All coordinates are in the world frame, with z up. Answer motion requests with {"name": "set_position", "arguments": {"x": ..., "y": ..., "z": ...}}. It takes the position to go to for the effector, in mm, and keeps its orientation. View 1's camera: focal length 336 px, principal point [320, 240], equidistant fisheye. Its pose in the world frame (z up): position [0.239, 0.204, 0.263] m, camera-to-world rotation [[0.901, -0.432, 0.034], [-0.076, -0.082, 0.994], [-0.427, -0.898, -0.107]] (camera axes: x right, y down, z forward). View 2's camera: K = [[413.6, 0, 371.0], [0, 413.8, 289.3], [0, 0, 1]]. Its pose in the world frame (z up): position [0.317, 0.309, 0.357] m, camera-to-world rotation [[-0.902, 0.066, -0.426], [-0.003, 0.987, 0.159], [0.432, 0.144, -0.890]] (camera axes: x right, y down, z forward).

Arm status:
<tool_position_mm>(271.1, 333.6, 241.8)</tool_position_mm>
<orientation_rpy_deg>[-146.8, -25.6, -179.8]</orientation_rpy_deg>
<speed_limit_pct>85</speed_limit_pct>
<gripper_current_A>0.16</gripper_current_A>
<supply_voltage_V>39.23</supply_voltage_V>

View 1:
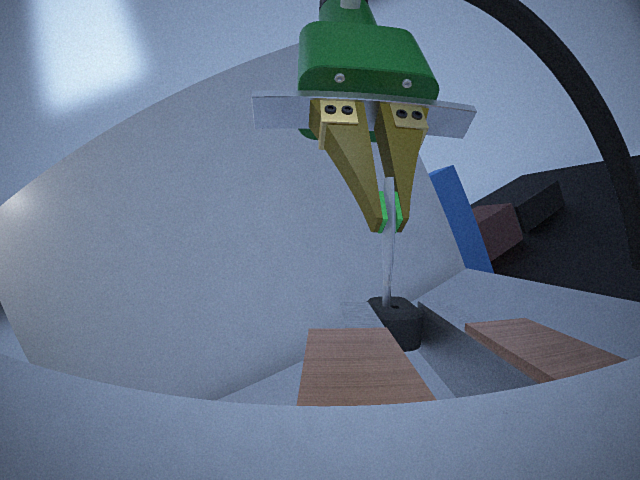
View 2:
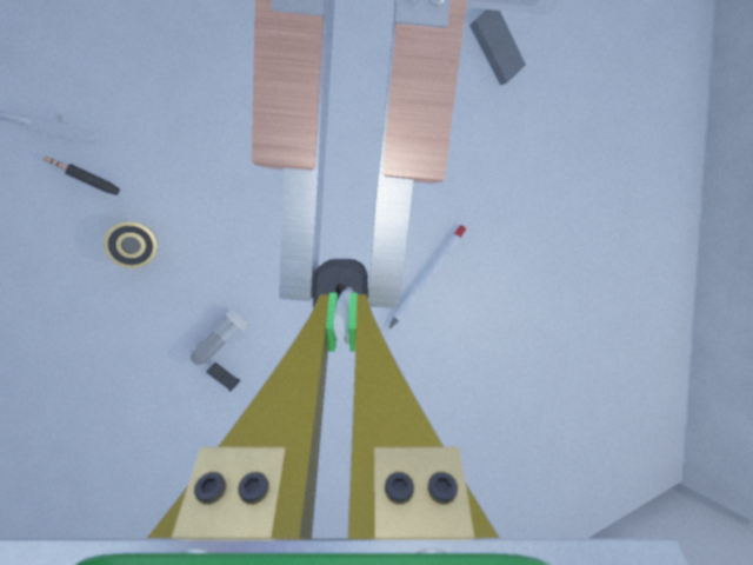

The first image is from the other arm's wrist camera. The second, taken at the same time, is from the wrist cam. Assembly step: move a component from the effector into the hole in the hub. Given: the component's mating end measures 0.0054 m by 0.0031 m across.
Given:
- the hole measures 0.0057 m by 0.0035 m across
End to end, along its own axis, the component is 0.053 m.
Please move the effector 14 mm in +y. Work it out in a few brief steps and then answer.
Now at (271.1, 333.6, 241.8)
Move by (0.0, 14.0, 0.0)
x: 271.1 + 0.0 = 271.1
y: 333.6 + 14.0 = 347.6
z: 241.8 + 0.0 = 241.8
Answer: {"name": "set_position", "arguments": {"x": 271.1, "y": 347.6, "z": 241.8}}
